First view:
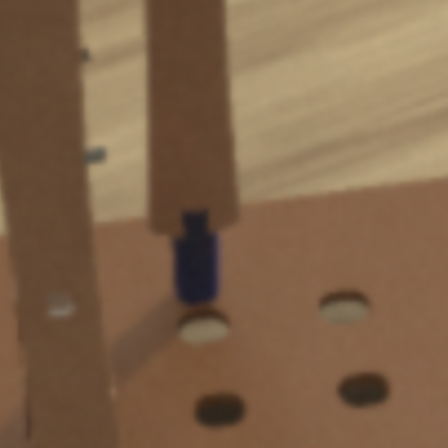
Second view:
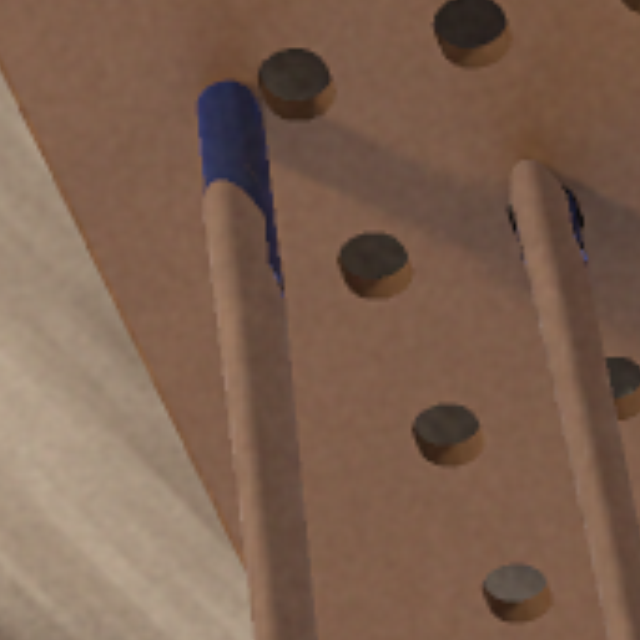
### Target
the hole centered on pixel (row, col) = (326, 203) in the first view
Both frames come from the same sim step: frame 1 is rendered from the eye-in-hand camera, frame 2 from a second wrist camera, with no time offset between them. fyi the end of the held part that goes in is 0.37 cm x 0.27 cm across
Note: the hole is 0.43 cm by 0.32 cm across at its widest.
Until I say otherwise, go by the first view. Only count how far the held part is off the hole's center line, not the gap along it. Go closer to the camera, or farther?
Closer.

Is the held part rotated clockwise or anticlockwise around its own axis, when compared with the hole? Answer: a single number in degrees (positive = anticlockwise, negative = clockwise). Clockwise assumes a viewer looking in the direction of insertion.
-1

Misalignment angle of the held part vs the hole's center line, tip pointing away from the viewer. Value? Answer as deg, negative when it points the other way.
0

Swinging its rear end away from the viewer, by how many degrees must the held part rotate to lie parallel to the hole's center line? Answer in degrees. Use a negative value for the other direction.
0

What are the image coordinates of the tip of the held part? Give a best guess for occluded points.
(197,292)

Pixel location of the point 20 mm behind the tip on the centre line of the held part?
(190,131)

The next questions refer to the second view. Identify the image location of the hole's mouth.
(296,85)

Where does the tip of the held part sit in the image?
(229,110)

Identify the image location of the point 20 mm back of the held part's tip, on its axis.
(262,415)

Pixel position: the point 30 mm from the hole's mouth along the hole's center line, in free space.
(359,567)

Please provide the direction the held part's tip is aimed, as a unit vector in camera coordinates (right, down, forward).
[0.00, -0.55, 0.83]

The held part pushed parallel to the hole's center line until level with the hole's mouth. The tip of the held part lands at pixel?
(229,106)

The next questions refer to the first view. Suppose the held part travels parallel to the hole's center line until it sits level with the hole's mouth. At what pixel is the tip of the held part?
(197,294)
